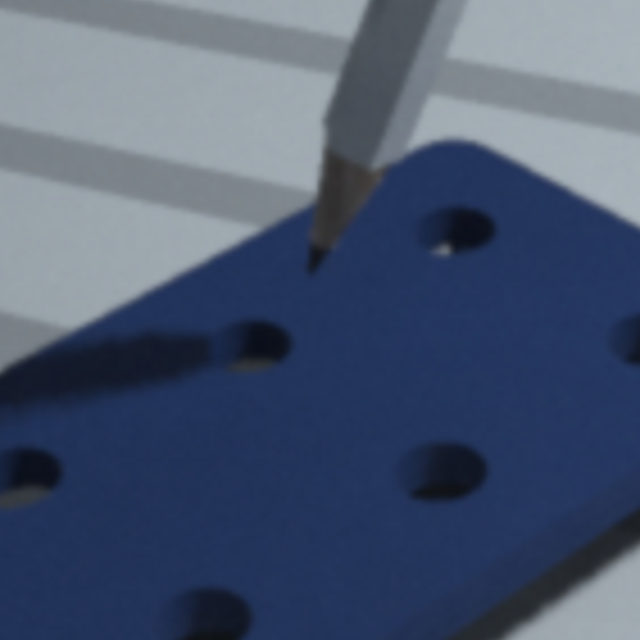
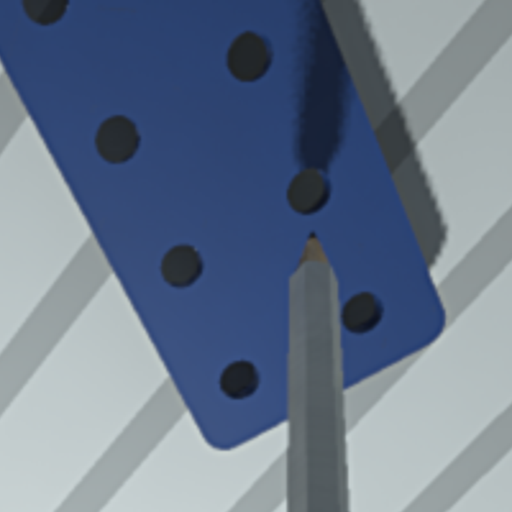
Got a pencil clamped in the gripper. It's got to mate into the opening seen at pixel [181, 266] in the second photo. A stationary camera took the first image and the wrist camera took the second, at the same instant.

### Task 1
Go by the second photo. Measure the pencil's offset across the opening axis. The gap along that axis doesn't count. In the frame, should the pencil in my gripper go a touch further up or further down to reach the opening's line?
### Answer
down

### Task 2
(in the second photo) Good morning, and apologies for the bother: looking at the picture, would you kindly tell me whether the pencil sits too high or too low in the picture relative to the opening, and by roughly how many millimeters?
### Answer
Too high, by 9.1 mm

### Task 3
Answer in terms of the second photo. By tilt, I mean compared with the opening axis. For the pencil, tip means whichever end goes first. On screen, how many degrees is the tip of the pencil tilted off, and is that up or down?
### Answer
18°, up

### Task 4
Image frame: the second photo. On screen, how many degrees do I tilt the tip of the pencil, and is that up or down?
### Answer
18°, down

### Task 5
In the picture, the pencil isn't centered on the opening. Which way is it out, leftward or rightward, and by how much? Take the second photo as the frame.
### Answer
Rightward, 27.3 mm

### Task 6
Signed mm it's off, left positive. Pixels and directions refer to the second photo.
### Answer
-27.3 mm

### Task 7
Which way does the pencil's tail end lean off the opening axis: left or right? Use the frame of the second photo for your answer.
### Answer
Left

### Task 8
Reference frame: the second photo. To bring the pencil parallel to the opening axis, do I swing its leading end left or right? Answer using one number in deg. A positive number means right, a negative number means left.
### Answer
-12
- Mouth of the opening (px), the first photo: (440, 471)
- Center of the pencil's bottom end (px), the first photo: (310, 271)
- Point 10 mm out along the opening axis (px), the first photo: (435, 398)
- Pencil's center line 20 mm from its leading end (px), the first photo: (360, 146)
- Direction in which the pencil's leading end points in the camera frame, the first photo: [-0.30, 0.72, 0.63]
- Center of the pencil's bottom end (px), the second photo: (312, 233)
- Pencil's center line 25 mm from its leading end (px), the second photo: (313, 289)
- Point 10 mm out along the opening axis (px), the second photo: (189, 274)
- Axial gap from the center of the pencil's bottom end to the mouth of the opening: 9.7 mm
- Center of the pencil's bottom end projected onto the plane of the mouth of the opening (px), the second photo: (300, 227)
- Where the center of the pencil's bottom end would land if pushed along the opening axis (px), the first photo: (316, 339)

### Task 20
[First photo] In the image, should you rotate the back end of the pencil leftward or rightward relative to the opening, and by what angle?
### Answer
Leftward, 20°

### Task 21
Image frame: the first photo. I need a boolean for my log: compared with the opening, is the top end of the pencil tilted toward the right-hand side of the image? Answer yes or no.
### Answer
yes
